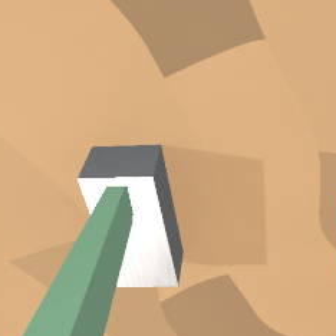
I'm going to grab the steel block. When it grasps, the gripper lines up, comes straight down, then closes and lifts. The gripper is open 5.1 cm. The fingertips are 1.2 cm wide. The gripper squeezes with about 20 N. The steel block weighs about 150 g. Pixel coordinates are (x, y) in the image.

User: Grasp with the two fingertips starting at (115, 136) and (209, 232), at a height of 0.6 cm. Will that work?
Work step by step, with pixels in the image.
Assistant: Way in: clear.
The fingers overlap it by 0.9 cm from their tips.
They only catch its edge, so the first finger pushes it aside.
Answer: No.
